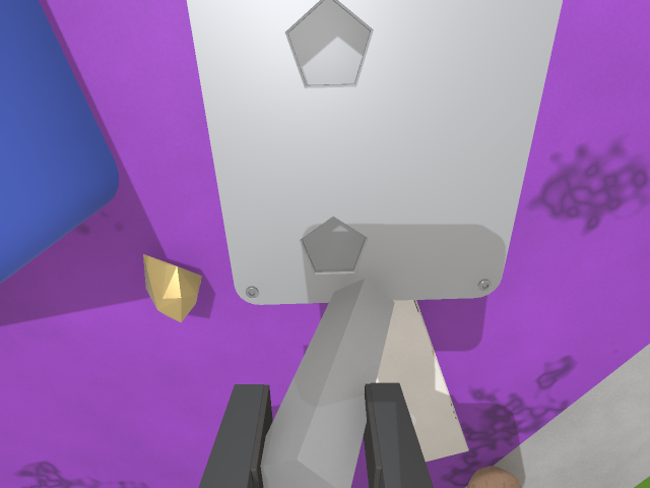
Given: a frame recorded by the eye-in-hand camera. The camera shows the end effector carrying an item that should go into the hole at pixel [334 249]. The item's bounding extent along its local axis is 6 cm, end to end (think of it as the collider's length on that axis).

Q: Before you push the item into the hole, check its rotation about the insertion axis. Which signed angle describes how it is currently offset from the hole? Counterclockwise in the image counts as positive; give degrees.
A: -2°
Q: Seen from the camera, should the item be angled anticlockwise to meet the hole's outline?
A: Yes
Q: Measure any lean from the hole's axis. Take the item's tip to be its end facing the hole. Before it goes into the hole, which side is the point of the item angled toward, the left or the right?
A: It's angled toward the right.
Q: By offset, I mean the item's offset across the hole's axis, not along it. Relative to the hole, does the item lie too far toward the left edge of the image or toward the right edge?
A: It lies too far toward the right edge.
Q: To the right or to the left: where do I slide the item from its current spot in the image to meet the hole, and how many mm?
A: To the left, 7 mm
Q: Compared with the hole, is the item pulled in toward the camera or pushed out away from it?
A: Pushed out
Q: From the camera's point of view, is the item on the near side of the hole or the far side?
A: The far side.
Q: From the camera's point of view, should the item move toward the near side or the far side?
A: Toward the near side.
